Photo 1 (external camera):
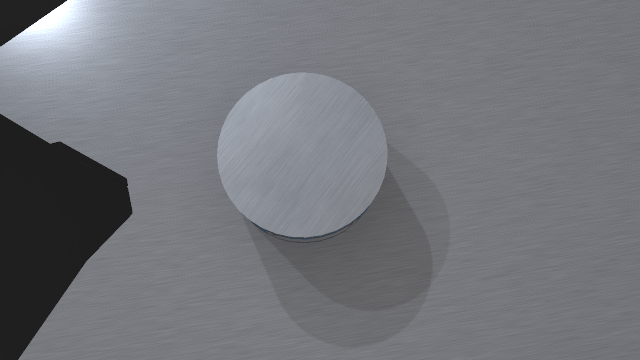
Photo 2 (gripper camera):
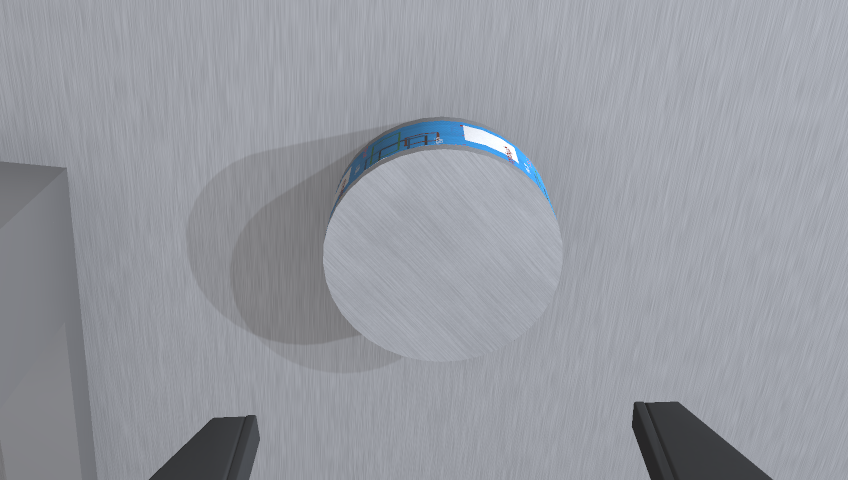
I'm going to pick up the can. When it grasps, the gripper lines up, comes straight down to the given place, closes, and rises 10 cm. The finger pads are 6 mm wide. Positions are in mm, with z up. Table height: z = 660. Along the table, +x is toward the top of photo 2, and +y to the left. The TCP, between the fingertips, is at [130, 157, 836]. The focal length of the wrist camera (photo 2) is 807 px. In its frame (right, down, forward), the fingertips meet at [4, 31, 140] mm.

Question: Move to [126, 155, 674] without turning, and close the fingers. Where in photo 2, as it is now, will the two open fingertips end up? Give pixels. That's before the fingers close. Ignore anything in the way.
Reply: [347, 140] and [530, 132]

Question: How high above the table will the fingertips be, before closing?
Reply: 14 mm

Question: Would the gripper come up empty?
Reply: Yes.

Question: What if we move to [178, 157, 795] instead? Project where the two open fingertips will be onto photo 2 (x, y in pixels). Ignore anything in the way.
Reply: [274, 88] and [611, 74]
